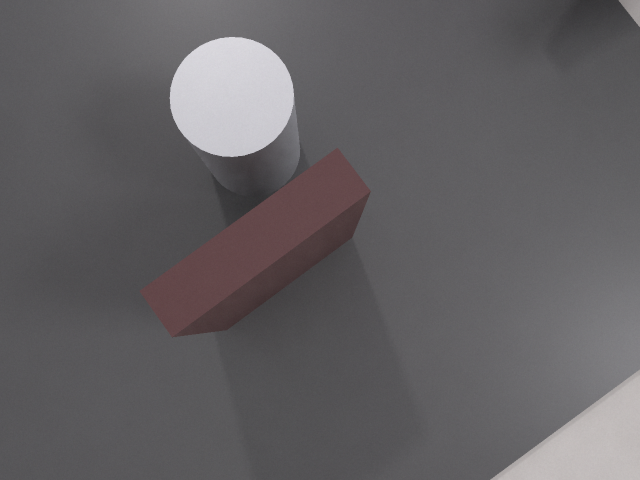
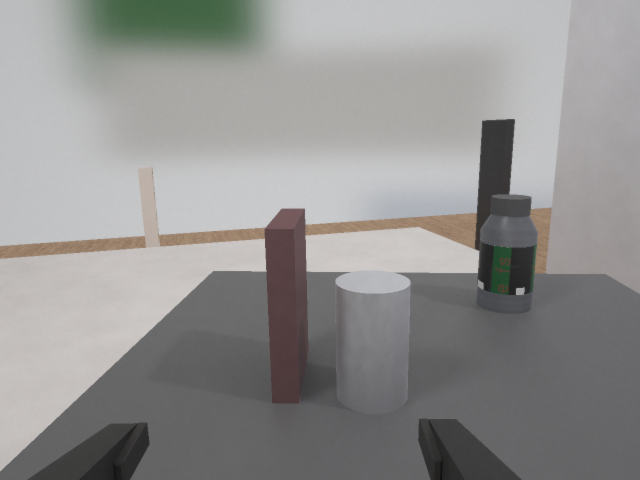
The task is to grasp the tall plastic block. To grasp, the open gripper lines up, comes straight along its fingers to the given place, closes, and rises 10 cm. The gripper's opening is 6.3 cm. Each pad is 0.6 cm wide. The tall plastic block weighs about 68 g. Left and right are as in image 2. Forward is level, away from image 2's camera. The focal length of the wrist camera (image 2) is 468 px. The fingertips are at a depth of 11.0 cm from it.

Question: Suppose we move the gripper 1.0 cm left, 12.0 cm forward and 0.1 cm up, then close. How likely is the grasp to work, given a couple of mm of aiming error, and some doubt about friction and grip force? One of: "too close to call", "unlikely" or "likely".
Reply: too close to call

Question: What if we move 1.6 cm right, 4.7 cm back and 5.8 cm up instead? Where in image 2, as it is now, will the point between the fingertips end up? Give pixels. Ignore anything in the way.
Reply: [375, 221]

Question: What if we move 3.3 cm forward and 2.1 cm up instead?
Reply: [289, 299]

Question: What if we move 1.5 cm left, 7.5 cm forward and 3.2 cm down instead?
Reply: [262, 386]
